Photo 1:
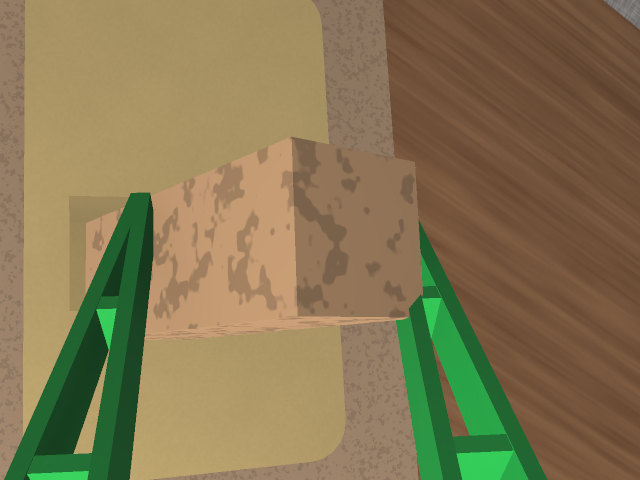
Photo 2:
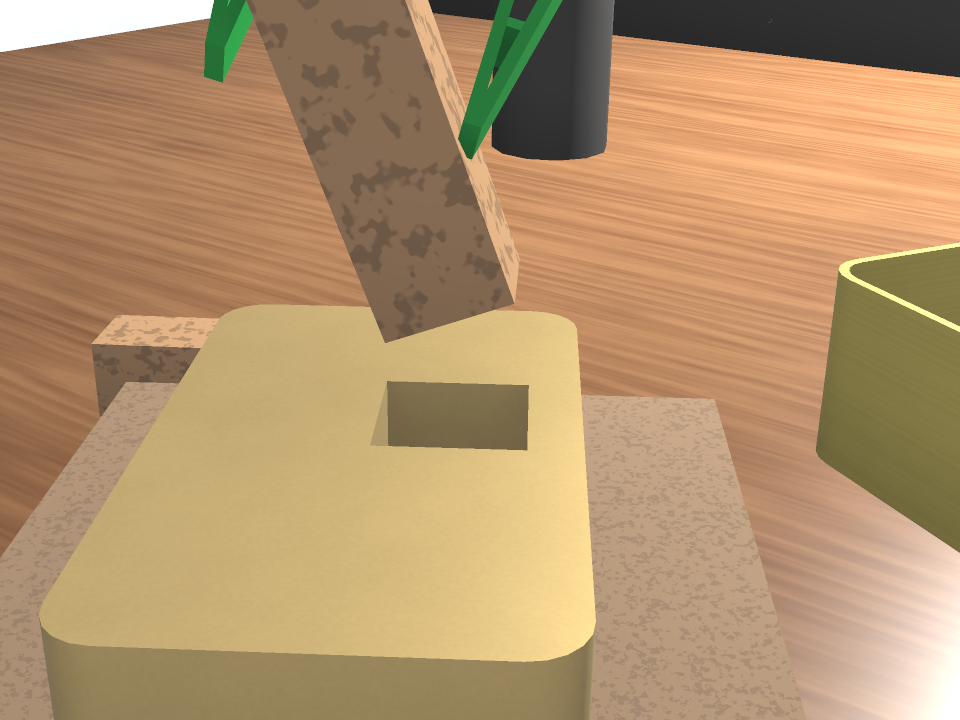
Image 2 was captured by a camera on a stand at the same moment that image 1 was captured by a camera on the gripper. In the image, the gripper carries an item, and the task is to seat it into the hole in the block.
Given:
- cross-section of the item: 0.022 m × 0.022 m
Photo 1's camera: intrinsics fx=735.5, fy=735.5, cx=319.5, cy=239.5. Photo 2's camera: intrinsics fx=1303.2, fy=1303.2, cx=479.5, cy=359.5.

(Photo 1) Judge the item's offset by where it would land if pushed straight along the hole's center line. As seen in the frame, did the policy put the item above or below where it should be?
Below
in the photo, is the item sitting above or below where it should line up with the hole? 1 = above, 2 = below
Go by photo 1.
2
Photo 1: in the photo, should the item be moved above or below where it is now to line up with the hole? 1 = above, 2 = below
1
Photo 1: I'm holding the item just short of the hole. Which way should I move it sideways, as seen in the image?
Left.
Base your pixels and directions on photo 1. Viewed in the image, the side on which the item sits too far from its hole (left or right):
Right
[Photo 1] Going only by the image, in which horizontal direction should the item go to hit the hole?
Leftward
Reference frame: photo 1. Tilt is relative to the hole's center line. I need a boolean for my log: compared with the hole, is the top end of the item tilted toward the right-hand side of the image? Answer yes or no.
yes
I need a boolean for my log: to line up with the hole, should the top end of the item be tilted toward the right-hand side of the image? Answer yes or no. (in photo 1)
no
